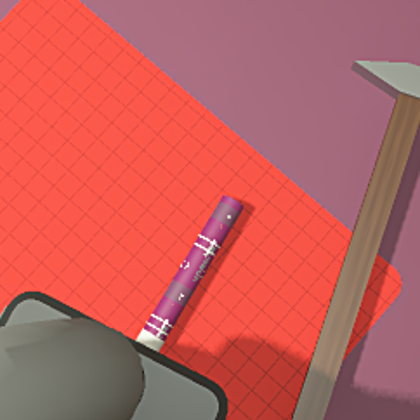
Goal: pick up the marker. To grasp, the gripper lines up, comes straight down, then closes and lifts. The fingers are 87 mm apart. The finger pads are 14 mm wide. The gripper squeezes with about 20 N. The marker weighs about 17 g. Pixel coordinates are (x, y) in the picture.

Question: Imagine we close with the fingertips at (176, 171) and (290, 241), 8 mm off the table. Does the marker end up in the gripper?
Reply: Yes.
